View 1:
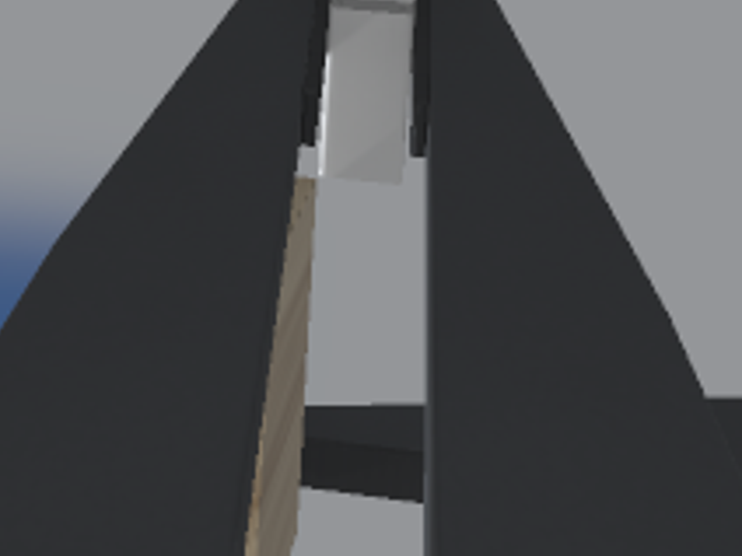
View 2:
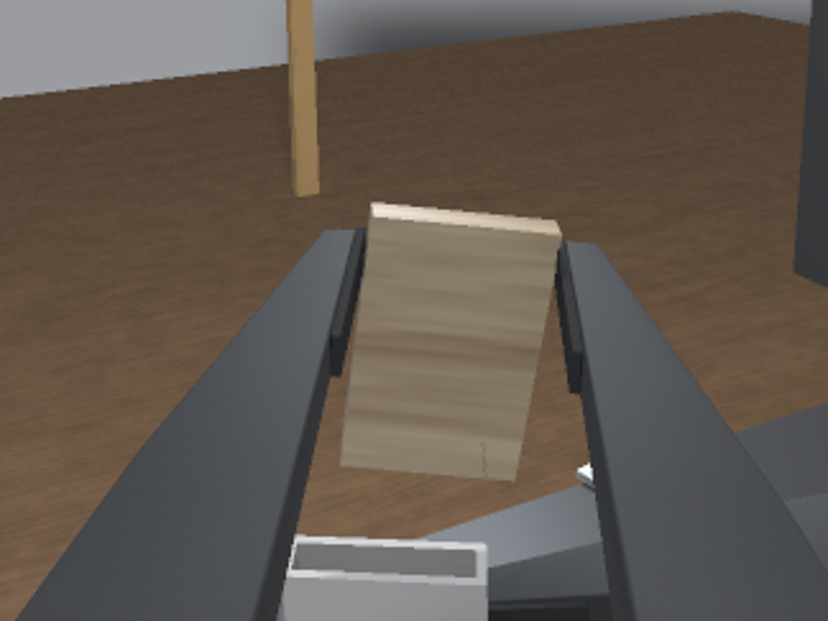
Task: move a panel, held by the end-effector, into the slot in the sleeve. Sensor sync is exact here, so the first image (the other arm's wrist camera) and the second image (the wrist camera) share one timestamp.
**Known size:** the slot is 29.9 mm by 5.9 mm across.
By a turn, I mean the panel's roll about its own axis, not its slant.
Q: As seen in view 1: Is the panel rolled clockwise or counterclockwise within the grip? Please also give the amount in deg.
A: Clockwise, 6°

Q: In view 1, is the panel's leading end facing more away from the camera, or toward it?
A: Toward

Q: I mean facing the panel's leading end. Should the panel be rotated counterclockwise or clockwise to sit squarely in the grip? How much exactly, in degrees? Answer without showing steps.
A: Counterclockwise, 6°

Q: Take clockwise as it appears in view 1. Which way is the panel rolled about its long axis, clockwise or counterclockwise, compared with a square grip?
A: Clockwise

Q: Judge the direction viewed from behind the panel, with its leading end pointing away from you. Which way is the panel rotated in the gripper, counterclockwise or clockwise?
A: Counterclockwise
